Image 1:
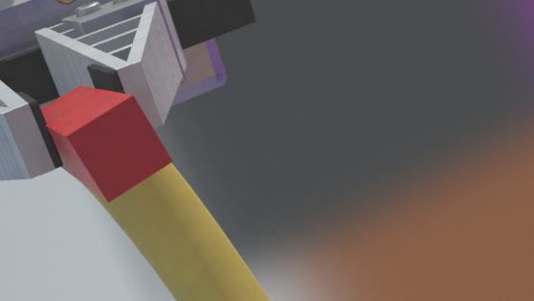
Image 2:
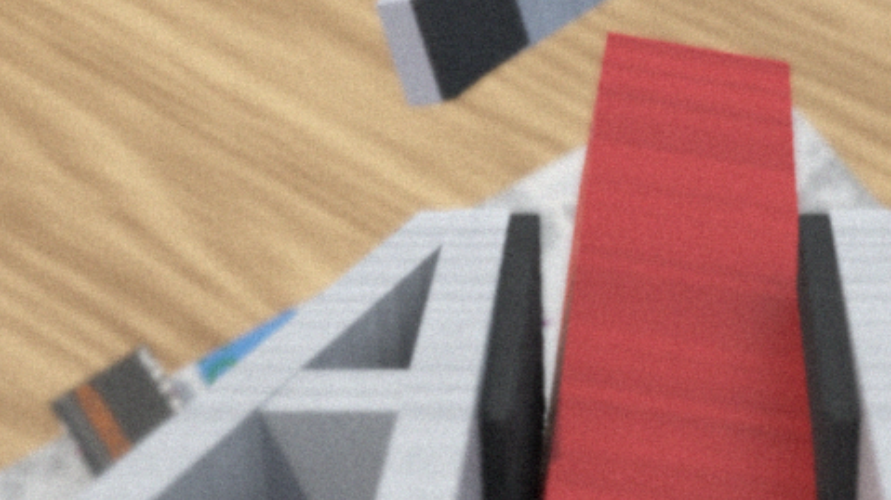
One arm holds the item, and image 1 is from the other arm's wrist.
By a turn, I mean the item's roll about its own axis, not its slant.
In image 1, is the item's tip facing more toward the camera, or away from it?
toward
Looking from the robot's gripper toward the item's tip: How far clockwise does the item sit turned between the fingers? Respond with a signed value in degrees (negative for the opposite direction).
10
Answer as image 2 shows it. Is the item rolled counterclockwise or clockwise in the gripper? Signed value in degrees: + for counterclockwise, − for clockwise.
-10
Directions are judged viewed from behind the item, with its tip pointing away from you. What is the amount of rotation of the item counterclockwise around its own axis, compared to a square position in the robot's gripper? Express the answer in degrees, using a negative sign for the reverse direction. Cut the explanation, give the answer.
-10
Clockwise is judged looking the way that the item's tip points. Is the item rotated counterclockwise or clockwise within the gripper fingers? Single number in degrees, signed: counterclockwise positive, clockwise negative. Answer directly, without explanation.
-10
